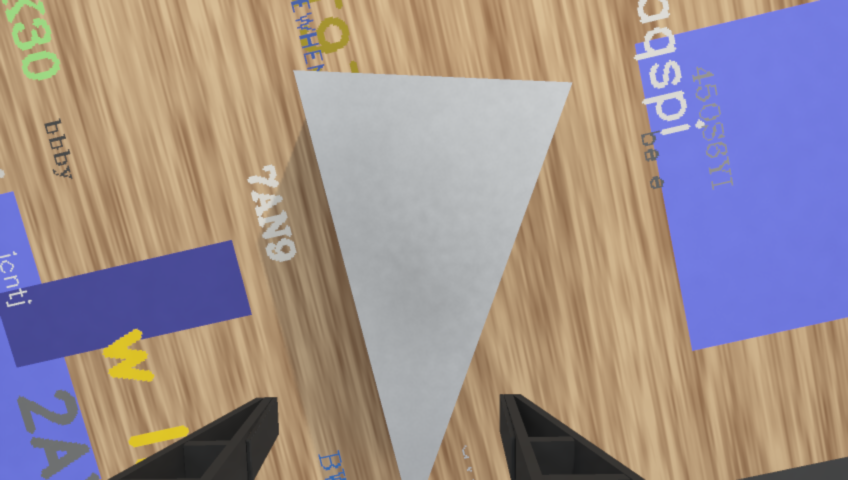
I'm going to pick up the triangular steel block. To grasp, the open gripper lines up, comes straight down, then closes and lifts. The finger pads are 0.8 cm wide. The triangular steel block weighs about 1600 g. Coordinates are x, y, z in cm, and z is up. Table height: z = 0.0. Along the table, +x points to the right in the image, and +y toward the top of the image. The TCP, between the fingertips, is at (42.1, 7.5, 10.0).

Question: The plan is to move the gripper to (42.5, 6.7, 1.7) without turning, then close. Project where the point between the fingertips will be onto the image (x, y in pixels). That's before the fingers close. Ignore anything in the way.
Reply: (419, 339)

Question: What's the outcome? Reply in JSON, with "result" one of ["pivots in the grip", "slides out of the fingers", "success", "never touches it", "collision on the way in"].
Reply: {"result": "pivots in the grip"}

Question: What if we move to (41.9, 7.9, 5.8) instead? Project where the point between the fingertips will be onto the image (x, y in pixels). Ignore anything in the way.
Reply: (394, 339)

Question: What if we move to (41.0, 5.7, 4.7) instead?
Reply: (364, 402)
